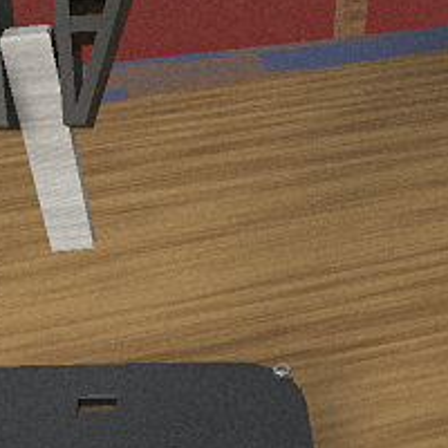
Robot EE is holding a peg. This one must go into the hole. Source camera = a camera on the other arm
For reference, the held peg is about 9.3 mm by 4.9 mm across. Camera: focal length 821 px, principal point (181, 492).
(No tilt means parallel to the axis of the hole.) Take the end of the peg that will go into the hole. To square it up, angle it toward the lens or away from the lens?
Toward the lens
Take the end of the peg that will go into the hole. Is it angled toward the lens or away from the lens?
Away from the lens
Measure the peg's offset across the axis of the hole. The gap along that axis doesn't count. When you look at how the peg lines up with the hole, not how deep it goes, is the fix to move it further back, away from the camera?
No
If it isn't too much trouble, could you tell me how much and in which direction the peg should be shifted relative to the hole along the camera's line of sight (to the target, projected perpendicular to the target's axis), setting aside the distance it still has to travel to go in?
1.4 mm toward the camera
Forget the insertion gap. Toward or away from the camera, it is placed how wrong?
Too far away from the camera
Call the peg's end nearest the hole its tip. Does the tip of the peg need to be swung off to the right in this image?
No.
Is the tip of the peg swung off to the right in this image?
Yes.
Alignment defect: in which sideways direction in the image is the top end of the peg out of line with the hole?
Left
